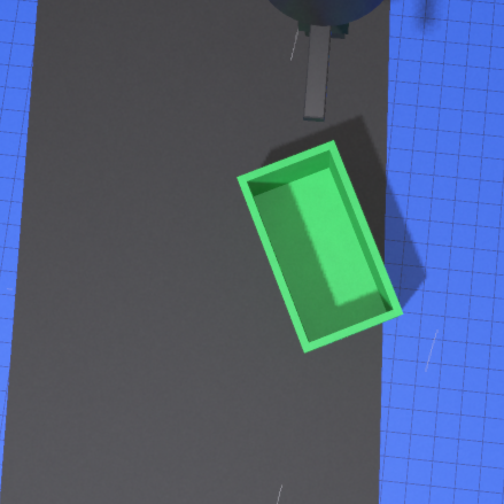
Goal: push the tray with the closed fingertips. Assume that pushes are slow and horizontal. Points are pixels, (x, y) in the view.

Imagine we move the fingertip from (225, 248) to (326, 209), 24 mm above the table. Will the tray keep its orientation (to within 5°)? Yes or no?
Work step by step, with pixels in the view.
In the view, it goes mostly right.
The center of mass is at (319, 251).
The push's line passes above the center of mass.
Pushing right, above the center of mass, turns it clockwise.
Answer: No
